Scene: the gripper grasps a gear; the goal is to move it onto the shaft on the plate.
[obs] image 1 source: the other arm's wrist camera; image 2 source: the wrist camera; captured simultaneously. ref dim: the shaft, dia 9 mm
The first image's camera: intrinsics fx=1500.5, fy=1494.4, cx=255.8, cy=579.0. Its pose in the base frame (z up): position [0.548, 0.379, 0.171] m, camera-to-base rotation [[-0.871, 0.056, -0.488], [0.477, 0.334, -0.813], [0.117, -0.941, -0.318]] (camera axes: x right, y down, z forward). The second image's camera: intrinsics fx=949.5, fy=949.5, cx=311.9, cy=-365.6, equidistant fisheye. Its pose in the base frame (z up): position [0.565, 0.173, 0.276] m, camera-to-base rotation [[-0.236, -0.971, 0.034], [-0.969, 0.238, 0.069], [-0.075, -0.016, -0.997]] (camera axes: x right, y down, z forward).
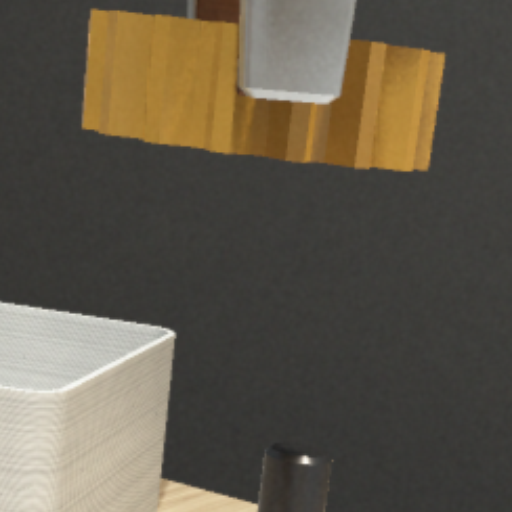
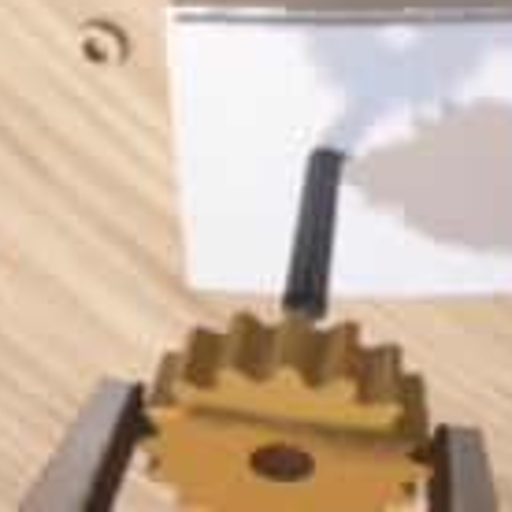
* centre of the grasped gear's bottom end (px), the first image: [255, 147]
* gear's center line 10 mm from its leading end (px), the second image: [283, 447]
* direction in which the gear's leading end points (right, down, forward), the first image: [-0.12, 0.94, 0.32]
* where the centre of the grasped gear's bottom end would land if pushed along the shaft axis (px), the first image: [221, 443]
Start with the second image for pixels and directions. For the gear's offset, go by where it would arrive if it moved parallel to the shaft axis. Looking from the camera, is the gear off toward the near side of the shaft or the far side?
Near side
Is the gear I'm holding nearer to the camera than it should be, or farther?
It's nearer than it should be.
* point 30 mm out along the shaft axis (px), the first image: [329, 219]
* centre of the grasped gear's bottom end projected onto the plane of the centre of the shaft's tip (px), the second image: [309, 270]
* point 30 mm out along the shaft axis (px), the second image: [289, 413]
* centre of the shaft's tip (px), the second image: [304, 309]
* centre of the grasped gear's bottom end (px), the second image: [290, 404]
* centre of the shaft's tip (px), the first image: [299, 449]
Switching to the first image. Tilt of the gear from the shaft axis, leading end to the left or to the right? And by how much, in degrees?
0°
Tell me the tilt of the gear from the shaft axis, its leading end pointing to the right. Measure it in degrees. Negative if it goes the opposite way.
0
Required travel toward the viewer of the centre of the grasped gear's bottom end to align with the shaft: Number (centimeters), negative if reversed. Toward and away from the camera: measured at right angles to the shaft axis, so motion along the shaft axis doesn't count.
-0.20
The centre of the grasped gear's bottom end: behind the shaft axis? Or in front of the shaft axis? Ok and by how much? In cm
in front, 0.20 cm
